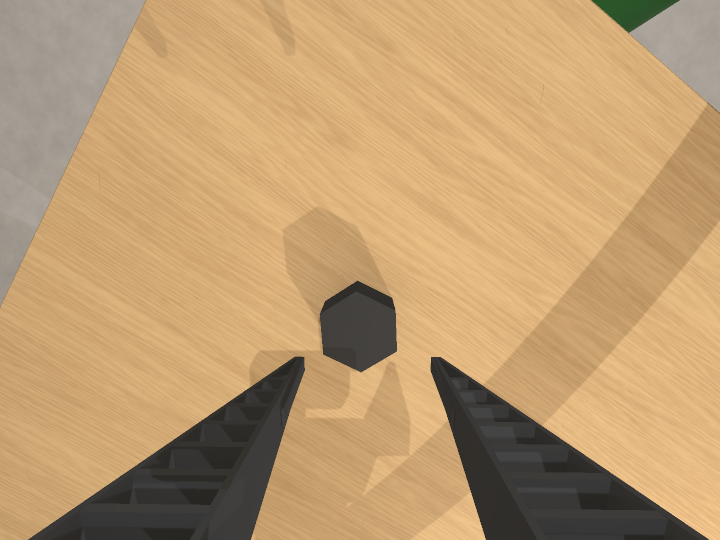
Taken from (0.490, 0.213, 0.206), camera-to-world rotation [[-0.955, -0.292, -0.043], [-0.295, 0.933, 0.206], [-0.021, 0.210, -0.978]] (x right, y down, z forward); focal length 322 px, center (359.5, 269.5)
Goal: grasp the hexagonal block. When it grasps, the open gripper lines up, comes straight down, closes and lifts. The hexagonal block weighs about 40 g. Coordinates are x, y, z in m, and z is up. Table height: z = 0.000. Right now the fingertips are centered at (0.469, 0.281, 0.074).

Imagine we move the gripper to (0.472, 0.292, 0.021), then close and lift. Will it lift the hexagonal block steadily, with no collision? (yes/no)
yes

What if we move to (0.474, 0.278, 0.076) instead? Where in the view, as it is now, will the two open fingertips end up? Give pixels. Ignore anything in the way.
(295, 356) and (422, 356)

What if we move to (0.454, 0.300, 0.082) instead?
(322, 420) and (450, 421)
